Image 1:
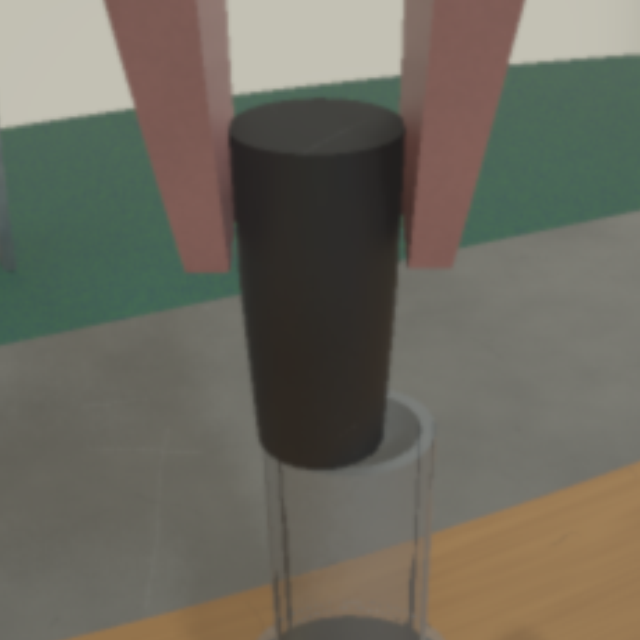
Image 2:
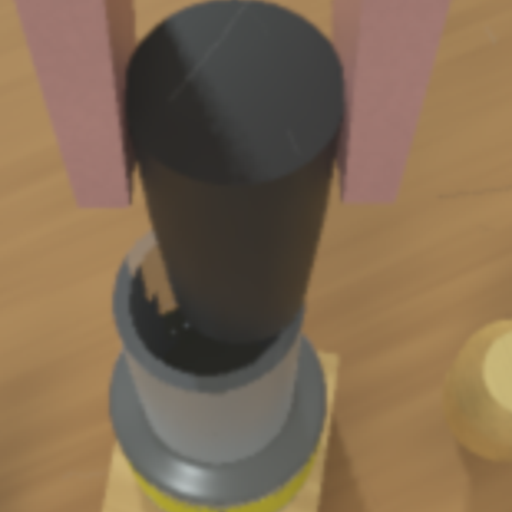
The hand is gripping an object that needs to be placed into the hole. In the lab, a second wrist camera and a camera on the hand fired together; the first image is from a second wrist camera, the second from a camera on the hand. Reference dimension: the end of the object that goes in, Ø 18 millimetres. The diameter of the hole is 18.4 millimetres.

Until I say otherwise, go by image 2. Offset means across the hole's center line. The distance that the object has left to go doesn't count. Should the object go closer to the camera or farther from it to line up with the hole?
Closer

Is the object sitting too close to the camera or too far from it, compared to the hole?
Too far

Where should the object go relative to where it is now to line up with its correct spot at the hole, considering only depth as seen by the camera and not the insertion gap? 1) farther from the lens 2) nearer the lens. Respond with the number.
2

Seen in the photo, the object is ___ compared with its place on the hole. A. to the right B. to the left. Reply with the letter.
A

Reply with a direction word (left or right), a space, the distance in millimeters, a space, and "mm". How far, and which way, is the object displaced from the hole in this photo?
right 3.7 mm

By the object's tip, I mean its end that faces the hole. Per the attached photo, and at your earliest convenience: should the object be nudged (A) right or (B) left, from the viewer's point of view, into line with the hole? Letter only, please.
B

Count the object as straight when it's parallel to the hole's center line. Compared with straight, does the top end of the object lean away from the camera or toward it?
away

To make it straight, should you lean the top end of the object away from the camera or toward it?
toward
